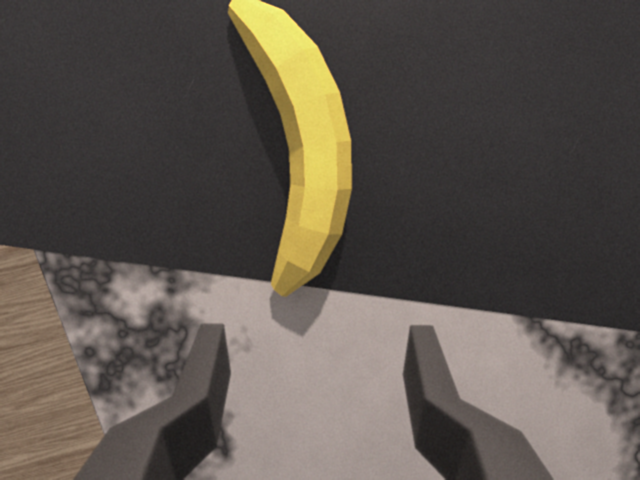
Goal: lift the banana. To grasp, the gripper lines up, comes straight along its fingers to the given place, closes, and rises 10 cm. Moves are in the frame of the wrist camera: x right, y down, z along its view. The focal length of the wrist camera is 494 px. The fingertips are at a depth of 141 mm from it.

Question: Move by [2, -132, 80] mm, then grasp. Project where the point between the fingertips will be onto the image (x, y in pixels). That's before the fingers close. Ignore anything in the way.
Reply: [321, 16]

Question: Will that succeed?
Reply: No.

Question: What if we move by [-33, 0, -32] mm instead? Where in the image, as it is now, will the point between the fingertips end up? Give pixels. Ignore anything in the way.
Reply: [167, 382]

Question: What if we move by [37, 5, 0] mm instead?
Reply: [446, 369]
